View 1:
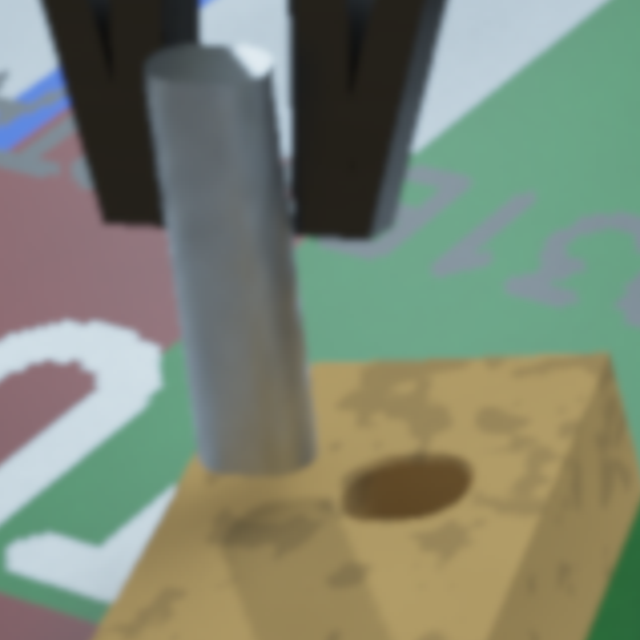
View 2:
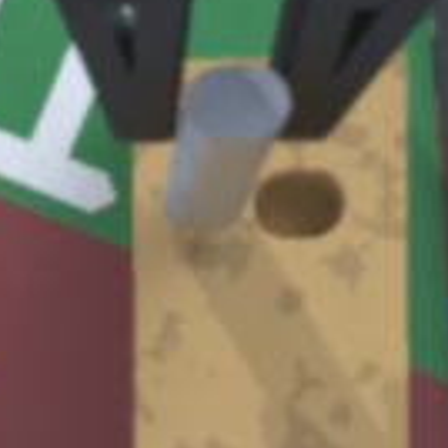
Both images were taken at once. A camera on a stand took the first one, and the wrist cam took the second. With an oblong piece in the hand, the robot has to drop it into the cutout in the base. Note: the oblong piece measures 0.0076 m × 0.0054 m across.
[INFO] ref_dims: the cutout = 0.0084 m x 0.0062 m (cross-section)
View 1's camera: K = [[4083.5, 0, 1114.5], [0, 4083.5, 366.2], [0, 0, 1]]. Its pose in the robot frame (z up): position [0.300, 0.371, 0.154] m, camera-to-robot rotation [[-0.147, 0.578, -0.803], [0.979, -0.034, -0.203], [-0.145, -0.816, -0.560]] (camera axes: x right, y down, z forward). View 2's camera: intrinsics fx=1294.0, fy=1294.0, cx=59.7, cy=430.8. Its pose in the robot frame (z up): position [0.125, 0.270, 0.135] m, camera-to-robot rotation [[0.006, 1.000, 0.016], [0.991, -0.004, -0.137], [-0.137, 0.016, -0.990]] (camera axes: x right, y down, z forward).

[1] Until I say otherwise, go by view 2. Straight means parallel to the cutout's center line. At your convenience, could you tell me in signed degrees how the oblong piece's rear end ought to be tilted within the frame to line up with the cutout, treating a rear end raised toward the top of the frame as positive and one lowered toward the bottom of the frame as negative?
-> -6°
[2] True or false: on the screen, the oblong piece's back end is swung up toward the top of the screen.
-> True
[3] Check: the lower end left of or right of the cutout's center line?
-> Left
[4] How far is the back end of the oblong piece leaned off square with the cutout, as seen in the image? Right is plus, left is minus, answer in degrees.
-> 7°
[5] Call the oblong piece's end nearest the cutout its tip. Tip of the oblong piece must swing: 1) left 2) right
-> 2
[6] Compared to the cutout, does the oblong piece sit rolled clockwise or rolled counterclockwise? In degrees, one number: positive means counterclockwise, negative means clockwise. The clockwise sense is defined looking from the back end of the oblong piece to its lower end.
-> 0
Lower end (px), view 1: (258,454)
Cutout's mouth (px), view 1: (403,487)
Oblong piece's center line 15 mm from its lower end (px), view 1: (231,241)
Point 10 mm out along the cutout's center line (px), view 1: (364,356)
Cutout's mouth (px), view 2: (298,205)
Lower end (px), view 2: (202,202)
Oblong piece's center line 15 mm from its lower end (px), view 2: (219,152)
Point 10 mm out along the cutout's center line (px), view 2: (304,187)
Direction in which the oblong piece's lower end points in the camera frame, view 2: [0.02, 0.10, 1.00]
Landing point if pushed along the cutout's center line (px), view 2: (203,207)
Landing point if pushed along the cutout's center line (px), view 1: (270,490)
